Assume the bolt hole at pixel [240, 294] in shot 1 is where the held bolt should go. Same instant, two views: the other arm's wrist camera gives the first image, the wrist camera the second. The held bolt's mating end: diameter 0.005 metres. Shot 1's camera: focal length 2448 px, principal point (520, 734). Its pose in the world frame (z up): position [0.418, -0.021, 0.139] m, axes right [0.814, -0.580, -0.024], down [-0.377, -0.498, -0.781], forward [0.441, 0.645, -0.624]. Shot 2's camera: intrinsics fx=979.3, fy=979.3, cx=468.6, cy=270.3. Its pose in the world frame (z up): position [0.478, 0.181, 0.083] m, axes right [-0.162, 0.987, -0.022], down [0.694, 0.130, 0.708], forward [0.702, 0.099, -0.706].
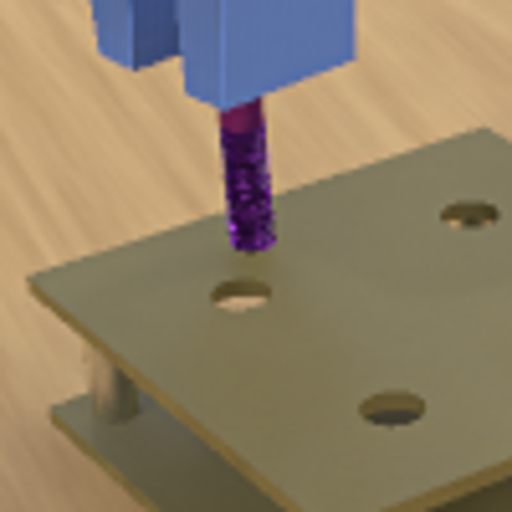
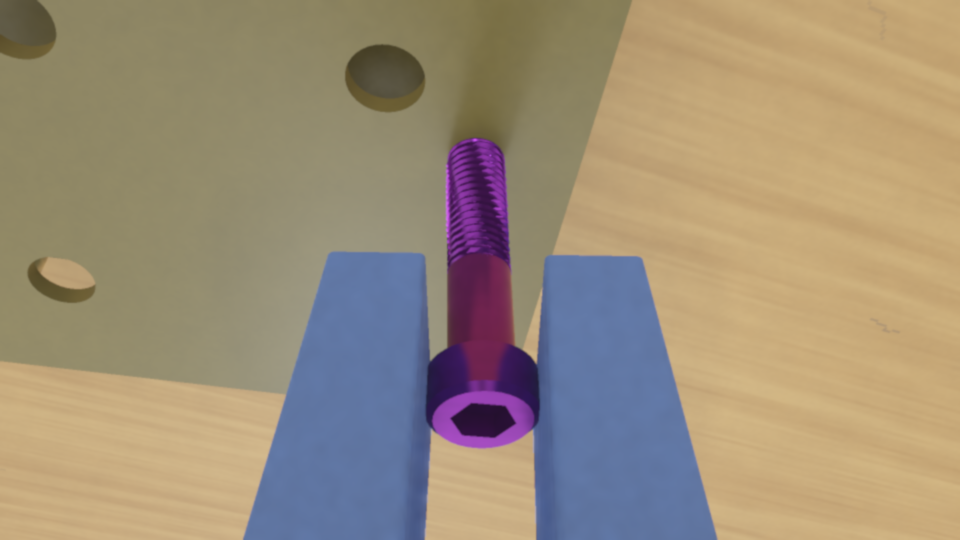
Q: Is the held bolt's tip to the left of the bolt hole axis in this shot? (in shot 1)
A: No
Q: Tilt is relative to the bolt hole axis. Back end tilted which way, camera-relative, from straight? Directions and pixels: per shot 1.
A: Away from the camera.
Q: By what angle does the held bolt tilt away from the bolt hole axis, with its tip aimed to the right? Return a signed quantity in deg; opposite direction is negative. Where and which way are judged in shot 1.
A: -0.6
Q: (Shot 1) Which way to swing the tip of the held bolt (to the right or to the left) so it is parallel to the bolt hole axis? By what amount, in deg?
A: 0.6° right
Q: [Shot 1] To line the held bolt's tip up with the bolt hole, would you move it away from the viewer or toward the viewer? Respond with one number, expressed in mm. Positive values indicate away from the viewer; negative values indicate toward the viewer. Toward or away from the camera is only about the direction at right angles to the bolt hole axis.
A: -10
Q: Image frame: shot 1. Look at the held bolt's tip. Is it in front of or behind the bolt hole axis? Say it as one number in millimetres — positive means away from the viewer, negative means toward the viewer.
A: 10
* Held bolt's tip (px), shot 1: (252, 243)
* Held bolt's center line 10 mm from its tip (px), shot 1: (244, 153)
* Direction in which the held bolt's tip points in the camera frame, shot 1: [0.02, 0.81, 0.58]
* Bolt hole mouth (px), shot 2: (385, 79)
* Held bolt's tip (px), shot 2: (475, 158)
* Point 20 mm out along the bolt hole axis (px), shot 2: (359, 255)
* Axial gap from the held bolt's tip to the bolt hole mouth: 0 mm
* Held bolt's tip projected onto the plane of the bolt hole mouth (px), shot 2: (475, 156)
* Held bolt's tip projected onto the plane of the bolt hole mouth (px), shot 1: (253, 245)
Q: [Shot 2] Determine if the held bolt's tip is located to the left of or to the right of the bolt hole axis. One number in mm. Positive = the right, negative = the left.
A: 8
